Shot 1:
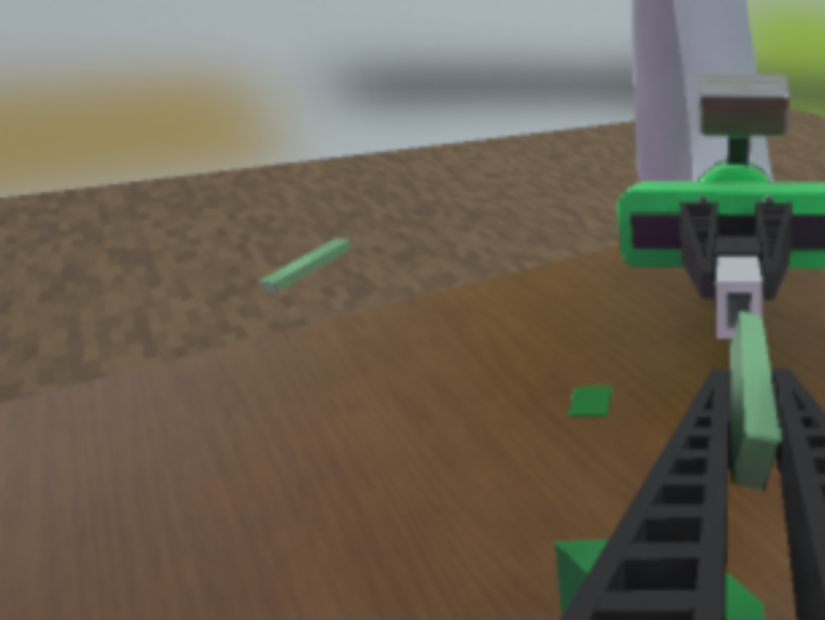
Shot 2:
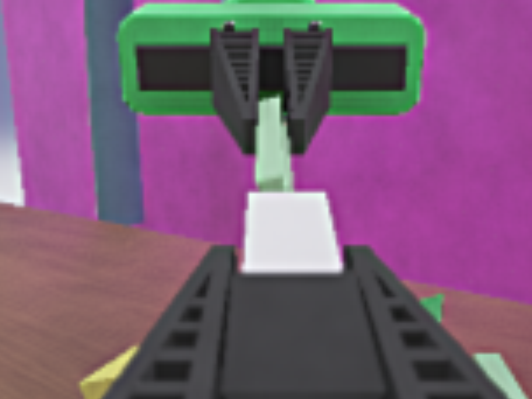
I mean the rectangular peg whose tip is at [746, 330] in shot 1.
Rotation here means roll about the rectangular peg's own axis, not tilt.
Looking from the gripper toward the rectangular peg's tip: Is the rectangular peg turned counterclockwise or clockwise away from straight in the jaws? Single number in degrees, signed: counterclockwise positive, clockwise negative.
-15
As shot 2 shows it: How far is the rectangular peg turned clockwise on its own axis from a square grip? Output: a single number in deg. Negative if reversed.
-15
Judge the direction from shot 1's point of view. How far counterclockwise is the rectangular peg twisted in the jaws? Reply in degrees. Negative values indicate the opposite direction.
-15
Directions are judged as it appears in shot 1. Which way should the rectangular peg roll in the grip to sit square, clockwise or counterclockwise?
Counterclockwise
